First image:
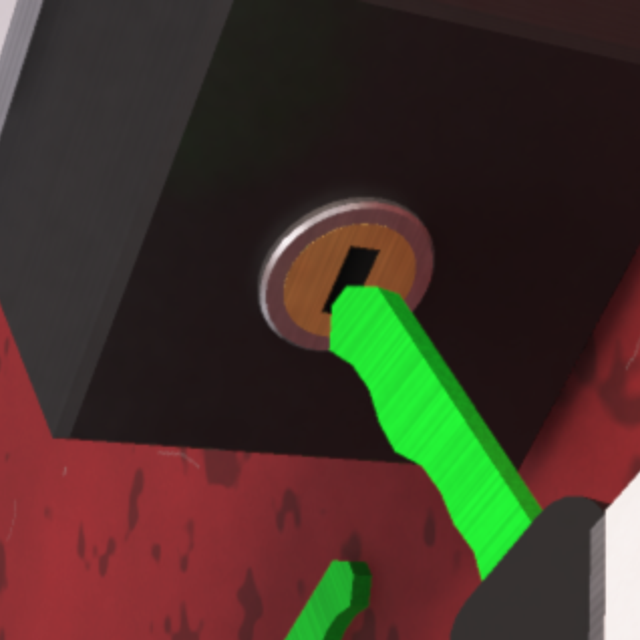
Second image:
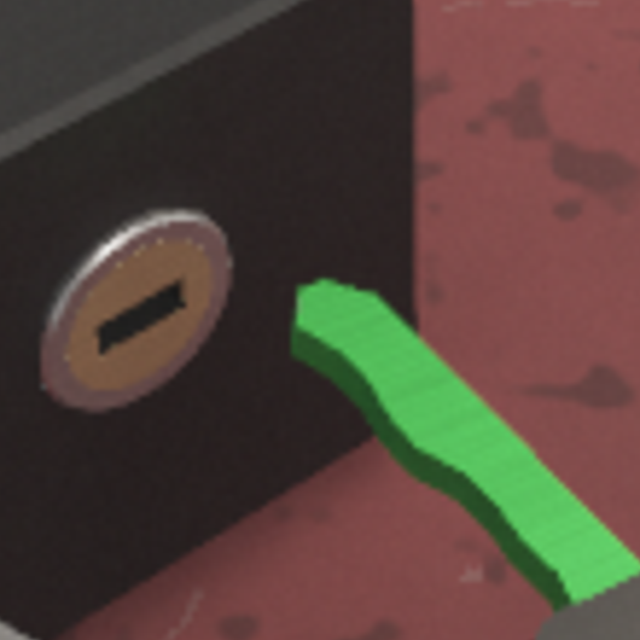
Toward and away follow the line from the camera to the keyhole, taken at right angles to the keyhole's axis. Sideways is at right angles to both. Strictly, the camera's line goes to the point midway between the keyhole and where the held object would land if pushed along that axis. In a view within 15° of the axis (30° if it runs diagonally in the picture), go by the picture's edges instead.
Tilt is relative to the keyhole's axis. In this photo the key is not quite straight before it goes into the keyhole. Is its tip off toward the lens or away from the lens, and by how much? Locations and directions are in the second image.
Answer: Toward the lens, 4°

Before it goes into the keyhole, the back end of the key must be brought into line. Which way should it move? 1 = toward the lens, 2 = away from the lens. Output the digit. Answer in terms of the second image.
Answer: 1

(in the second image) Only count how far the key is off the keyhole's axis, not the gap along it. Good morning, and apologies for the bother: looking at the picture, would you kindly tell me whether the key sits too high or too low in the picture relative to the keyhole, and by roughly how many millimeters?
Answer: Too high, by 9.3 mm

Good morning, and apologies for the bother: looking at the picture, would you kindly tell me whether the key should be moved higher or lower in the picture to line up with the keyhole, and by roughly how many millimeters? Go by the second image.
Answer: Lower, by 9.3 mm

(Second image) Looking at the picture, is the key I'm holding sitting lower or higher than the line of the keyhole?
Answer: higher

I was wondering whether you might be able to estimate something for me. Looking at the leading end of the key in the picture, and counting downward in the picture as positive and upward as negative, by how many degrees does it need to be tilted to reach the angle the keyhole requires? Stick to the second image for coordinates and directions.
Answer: +4°

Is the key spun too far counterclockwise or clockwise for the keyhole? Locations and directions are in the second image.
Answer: Clockwise

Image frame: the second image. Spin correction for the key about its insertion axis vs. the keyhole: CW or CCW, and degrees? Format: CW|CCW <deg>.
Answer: CCW 14

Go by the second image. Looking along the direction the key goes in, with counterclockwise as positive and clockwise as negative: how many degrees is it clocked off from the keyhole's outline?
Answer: -14°
